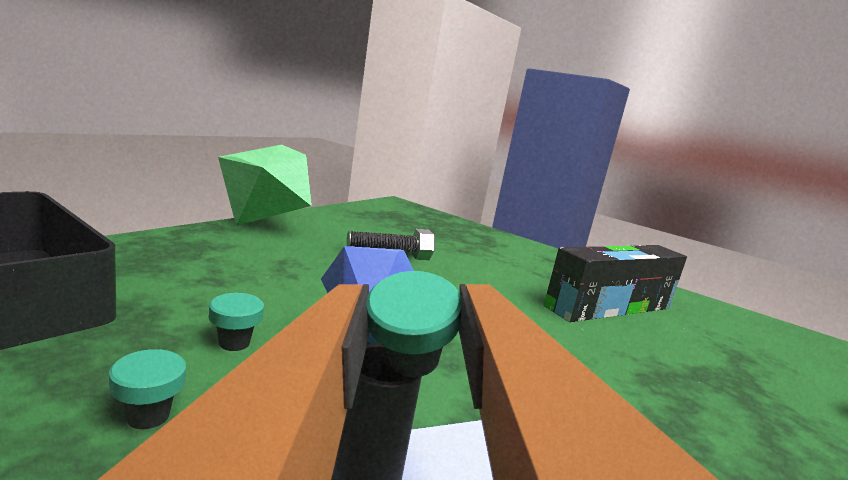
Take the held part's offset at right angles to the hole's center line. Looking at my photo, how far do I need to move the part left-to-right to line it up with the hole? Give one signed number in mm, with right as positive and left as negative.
-9 mm
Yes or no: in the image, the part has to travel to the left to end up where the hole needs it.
Yes
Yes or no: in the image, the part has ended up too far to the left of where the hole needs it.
No
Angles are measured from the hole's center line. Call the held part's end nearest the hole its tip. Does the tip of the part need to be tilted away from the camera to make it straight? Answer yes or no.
no
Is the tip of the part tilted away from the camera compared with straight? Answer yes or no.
yes
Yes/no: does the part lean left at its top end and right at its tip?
yes
